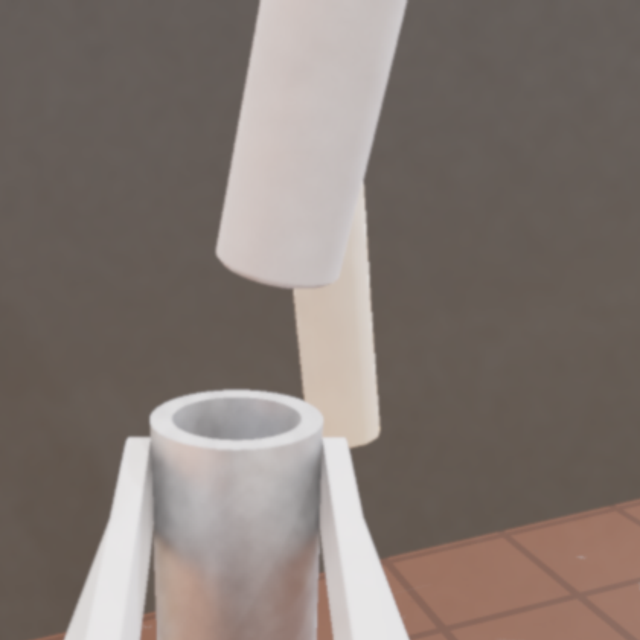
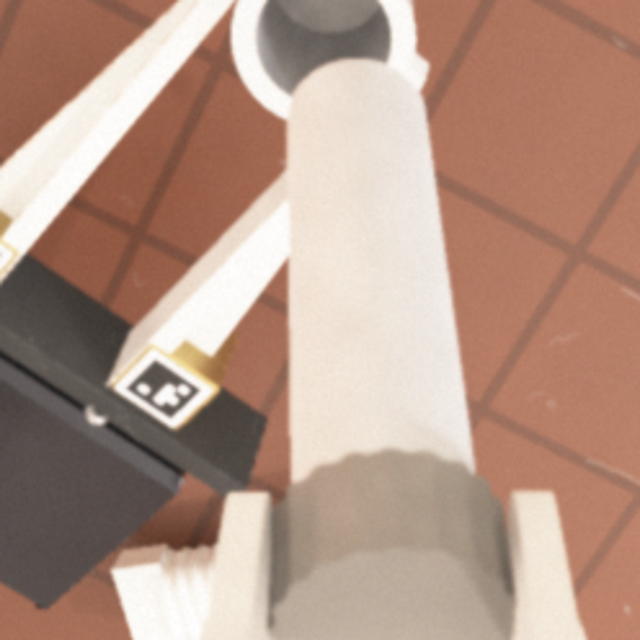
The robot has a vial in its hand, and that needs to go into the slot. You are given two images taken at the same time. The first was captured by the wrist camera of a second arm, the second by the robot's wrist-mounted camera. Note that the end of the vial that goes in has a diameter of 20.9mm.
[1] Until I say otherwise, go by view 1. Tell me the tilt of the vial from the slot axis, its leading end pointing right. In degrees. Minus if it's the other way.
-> -11

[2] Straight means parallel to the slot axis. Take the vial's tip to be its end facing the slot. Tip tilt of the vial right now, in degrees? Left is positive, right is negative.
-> +11°

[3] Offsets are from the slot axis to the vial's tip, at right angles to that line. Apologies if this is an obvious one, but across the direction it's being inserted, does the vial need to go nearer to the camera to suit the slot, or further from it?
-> nearer

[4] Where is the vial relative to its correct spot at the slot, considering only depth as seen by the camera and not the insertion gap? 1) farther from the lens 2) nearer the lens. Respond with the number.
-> 1

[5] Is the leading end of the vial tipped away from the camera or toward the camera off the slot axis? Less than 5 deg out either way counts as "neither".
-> away
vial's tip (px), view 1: [276, 267]
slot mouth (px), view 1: [236, 417]
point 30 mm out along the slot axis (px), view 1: [236, 246]
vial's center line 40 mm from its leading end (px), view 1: [330, 13]
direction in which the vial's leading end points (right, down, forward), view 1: [-0.18, 0.89, 0.42]
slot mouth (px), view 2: [323, 40]
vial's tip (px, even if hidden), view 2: [356, 116]
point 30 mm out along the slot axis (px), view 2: [318, 99]
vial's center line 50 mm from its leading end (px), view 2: [372, 331]
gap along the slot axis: 26.3 mm
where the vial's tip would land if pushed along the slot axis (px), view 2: [357, 62]
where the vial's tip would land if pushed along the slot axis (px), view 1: [274, 416]
